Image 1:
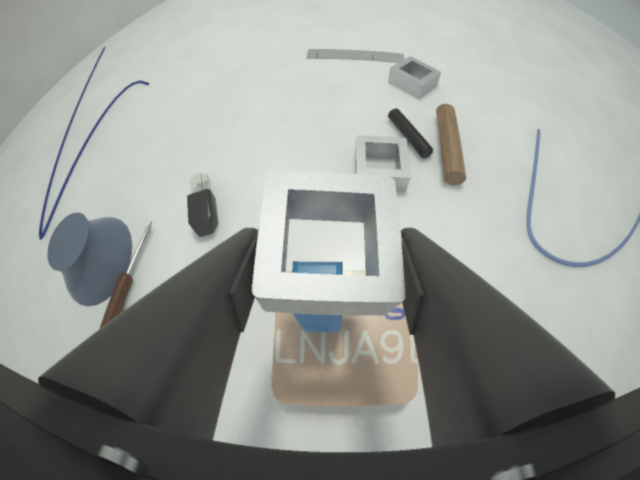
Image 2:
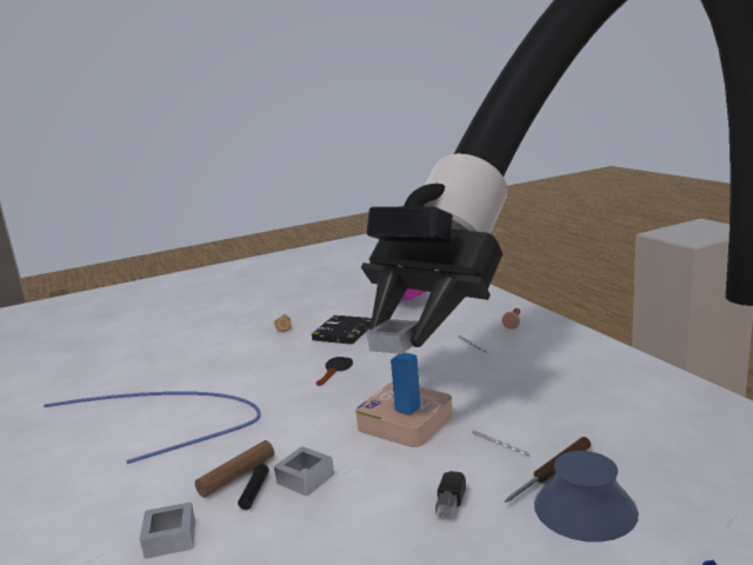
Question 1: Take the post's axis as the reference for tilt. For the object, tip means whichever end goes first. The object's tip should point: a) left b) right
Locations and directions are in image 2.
a
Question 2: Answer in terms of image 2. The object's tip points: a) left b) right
b
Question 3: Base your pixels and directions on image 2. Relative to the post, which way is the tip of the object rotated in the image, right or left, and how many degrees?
Right, 5 degrees
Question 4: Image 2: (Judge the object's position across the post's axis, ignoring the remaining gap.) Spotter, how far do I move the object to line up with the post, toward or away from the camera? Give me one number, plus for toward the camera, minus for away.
-2 mm
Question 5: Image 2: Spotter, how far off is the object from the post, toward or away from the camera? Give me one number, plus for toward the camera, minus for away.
+2 mm
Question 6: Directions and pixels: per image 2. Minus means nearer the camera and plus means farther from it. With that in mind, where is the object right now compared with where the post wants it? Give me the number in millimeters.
-2 mm
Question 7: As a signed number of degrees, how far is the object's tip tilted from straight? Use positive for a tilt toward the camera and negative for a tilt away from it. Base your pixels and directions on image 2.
+3°
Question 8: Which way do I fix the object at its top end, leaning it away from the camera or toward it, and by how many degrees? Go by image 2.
Toward the camera, 3°
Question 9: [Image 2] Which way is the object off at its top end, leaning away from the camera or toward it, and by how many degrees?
Away from the camera, 3°
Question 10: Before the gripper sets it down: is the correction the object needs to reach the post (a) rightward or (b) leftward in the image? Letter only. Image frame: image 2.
a
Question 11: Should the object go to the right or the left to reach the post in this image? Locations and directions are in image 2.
The right
